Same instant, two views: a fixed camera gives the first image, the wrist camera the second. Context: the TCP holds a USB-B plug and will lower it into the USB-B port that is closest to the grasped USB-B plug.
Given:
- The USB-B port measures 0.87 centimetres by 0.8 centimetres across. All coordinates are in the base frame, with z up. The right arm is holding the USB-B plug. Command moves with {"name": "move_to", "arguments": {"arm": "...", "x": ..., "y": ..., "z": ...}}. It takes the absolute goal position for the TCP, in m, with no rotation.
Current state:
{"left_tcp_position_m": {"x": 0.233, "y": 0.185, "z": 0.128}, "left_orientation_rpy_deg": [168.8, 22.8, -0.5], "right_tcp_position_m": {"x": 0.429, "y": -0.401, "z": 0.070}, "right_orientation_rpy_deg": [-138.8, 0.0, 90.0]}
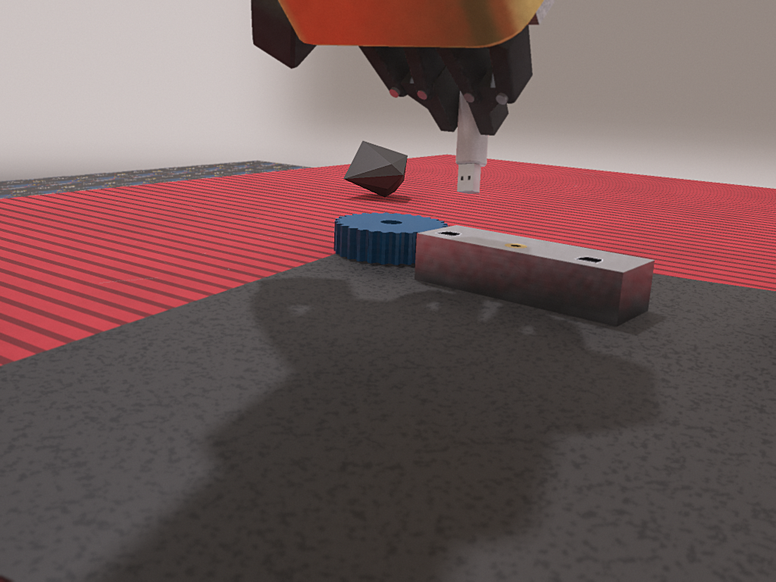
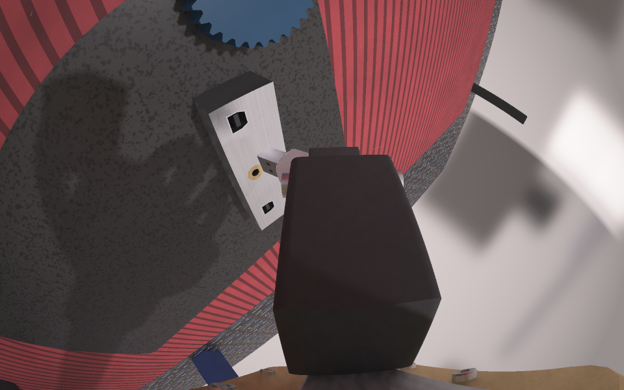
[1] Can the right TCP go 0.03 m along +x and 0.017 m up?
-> {"name": "move_to", "arguments": {"arm": "right", "x": 0.459, "y": -0.401, "z": 0.087}}
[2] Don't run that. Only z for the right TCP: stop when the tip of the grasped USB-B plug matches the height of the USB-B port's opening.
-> {"name": "move_to", "arguments": {"arm": "right", "x": 0.429, "y": -0.401, "z": 0.051}}
